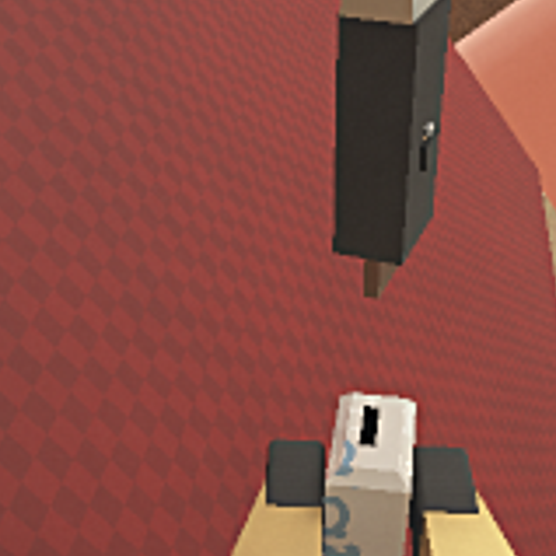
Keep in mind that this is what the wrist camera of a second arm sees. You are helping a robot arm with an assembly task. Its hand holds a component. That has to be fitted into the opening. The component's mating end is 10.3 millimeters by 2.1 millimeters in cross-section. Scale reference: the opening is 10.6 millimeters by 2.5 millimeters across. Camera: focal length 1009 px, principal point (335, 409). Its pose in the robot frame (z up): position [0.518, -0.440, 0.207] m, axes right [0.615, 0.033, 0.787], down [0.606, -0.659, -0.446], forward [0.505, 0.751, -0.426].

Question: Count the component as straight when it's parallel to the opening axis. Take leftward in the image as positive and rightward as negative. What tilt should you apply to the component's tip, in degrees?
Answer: 2°
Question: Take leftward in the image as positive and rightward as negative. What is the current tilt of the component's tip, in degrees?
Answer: -2°
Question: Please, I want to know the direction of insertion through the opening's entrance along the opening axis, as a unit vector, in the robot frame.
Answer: [0.75, -0.13, -0.65]
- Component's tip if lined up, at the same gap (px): (382, 280)
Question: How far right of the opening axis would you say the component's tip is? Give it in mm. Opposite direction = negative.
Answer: -0.1
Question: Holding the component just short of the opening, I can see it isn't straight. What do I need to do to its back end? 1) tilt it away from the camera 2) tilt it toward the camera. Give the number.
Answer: 1
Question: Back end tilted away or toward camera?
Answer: toward
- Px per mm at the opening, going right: 6.6
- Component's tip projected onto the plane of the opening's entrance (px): (369, 425)
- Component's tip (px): (381, 280)
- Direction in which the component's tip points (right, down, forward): [-0.02, 0.80, 0.60]
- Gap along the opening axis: 24.3 mm
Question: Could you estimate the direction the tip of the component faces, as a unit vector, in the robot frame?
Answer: [0.78, -0.07, -0.63]
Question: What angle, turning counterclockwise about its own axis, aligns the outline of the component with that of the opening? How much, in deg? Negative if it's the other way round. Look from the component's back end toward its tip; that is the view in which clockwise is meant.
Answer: 14
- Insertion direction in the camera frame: [-0.05, 0.83, 0.55]
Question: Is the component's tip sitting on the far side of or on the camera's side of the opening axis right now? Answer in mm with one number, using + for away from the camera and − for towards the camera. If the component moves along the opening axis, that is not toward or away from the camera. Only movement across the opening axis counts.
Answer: 0.0
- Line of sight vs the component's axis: 60 deg
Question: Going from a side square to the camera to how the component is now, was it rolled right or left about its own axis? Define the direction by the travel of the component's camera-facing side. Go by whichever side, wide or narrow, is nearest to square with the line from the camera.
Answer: Left
